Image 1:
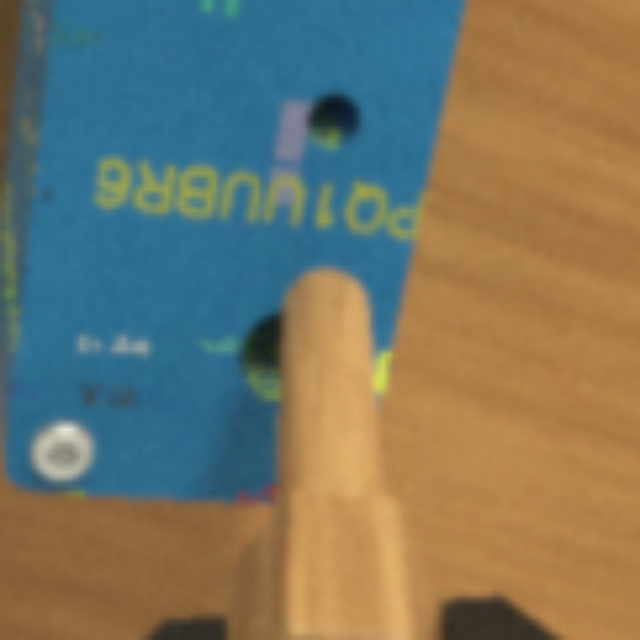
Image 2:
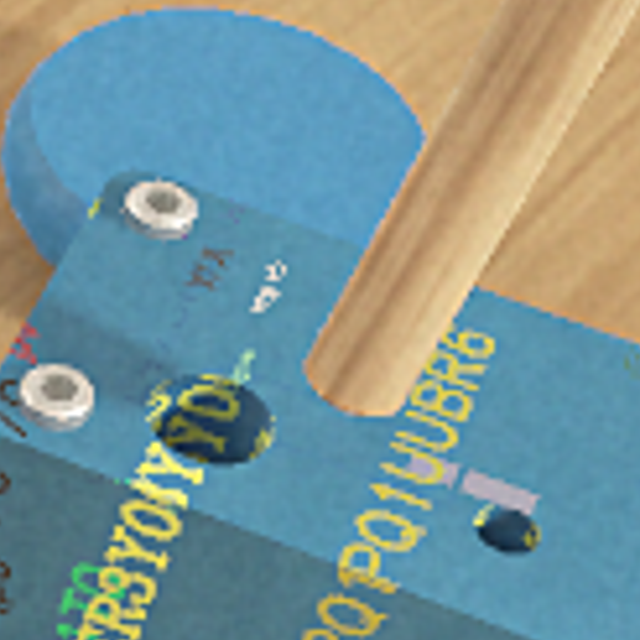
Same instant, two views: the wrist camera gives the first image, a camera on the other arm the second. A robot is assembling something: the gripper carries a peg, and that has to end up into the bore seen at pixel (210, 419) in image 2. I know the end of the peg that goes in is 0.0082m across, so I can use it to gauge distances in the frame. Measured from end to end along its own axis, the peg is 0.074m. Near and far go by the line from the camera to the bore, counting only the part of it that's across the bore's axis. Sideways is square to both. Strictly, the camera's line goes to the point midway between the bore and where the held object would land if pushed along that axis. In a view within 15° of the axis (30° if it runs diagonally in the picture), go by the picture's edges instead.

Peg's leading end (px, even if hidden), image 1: (325, 309)
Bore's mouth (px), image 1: (290, 356)
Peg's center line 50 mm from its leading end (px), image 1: (332, 541)
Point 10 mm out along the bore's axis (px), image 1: (307, 403)
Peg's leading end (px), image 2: (350, 388)
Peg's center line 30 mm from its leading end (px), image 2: (544, 47)
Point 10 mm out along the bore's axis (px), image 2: (244, 328)
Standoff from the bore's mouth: 8.4 mm
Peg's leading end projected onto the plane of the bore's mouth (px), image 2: (317, 462)
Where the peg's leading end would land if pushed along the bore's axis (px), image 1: (310, 272)
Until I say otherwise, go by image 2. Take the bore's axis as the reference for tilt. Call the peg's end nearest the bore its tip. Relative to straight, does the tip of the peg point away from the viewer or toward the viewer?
toward
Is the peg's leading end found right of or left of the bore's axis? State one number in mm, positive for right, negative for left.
+9.3
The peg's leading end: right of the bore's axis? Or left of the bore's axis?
Right
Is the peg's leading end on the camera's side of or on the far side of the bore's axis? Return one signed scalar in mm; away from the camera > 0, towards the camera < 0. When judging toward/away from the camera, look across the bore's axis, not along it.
-0.8
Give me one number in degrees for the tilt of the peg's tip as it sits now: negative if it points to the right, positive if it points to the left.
+6°
